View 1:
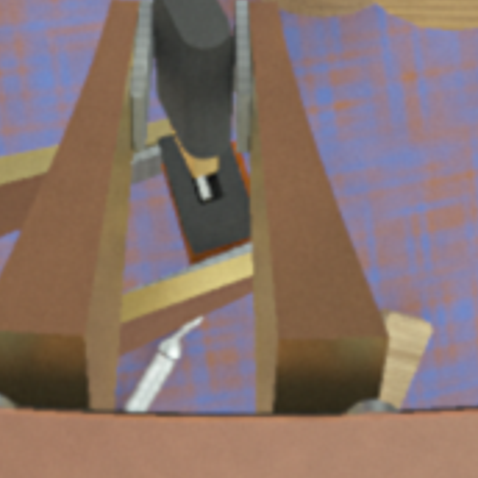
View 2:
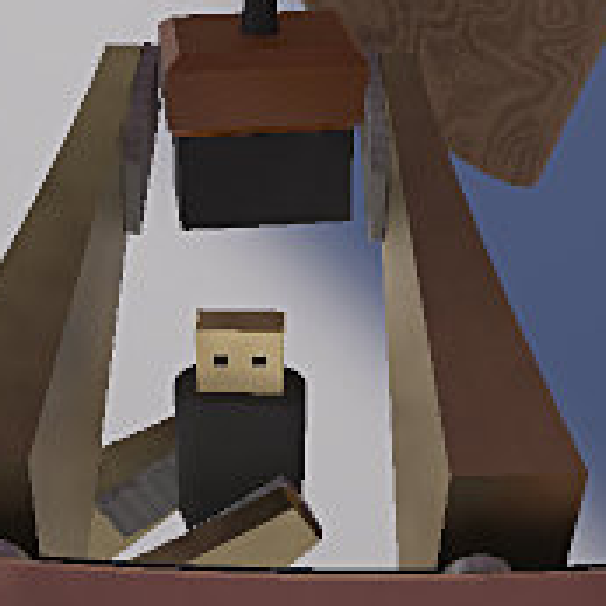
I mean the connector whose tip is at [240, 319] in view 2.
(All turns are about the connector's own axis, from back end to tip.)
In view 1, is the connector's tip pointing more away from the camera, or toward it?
away
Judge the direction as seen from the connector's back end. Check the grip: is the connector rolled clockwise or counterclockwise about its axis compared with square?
counterclockwise
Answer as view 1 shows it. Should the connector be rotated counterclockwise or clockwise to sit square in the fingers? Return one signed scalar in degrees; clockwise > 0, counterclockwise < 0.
24
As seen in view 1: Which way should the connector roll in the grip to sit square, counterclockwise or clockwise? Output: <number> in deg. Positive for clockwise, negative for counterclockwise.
24
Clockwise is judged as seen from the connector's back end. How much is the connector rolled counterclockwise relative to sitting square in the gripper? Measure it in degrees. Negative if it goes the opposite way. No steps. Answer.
24
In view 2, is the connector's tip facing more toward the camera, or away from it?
toward
